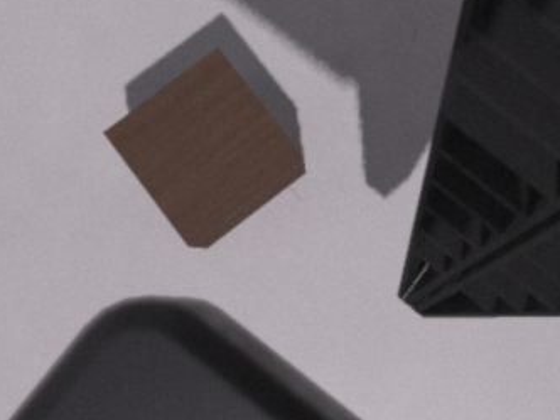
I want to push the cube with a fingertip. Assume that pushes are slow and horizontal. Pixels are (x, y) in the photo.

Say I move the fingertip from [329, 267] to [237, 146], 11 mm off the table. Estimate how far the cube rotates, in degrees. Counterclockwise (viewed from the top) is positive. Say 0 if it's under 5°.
49
